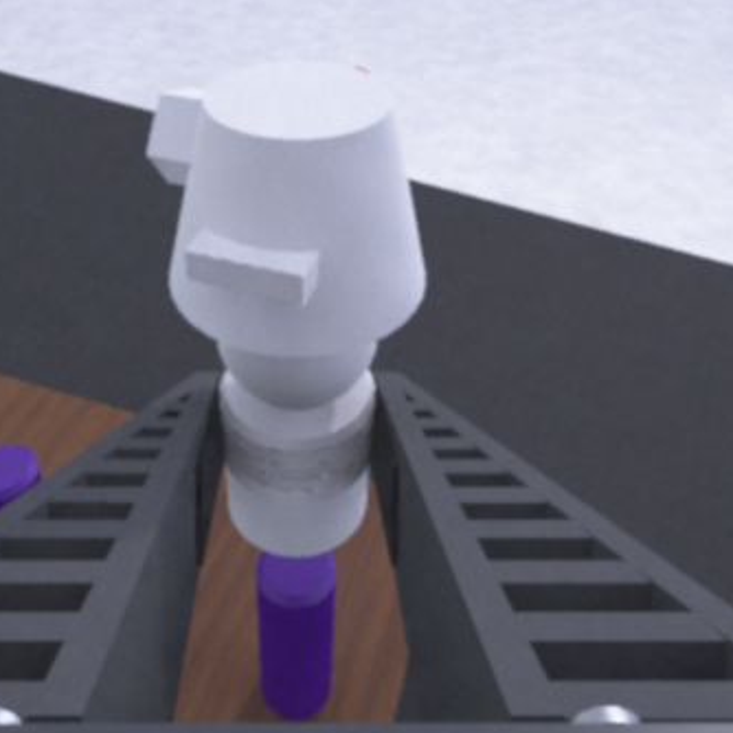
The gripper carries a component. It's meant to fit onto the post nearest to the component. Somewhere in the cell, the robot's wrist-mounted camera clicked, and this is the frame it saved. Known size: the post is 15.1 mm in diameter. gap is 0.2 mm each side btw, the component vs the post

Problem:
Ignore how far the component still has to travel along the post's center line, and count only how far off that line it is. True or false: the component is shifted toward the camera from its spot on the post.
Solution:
False
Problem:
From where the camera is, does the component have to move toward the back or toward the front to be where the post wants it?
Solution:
front
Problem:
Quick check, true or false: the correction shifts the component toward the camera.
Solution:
True
